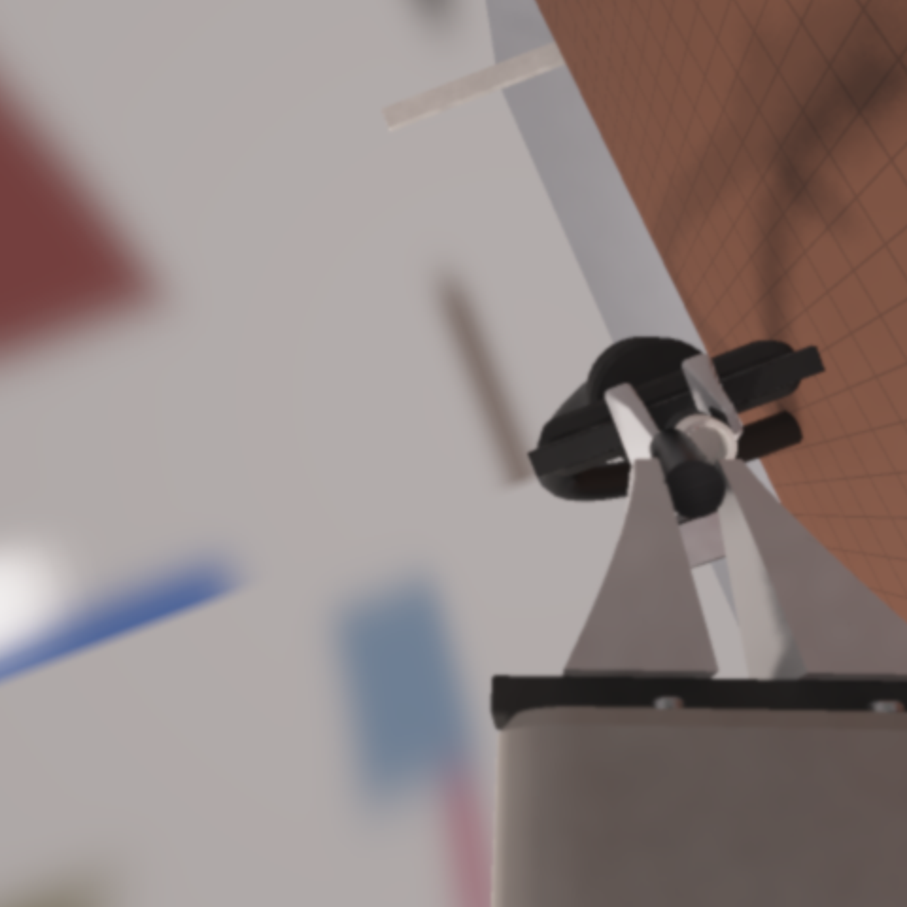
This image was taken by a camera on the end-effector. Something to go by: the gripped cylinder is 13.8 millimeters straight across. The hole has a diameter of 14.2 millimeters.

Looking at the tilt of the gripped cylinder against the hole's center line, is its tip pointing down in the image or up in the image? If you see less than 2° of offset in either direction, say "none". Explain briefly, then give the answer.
Tip at (671, 449)
30 mm back along its center line: (684, 473)
If it were straight, that would be at (695, 476)
The difference has a component of 2.2 px up in the image
At about 3.78 px/mm, that's 2.2 / 3.78 = 0.6 mm
Its rear end leans asin(0.6 / 30) = 1° that way, so its tip points down in the image
Answer: none
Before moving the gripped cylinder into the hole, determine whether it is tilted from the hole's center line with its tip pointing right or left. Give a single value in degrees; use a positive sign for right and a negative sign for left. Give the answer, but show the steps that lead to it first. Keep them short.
Tip at (671, 449)
30 mm back along its center line: (684, 473)
If it were straight, that would be at (695, 476)
The difference has a component of 10.2 px left
At about 3.99 px/mm, that's 10.2 / 3.99 = 2.6 mm
Its rear end leans asin(2.6 / 30) = 5° that way, so its tip points right
Answer: 5
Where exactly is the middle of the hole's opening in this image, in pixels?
(706, 447)
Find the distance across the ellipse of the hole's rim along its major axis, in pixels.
45
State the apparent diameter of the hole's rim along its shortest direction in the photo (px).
42
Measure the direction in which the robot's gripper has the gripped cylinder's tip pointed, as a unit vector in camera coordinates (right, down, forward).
[0.18, -0.10, 0.98]
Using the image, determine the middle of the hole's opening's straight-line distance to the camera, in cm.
17.8 cm
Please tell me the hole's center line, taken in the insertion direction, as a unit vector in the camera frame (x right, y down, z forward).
[0.10, -0.12, 0.99]
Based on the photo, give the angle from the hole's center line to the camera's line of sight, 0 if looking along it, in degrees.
19
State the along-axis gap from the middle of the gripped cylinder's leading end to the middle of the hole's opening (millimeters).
6.7
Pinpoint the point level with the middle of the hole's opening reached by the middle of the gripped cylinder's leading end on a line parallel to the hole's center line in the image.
(667, 445)
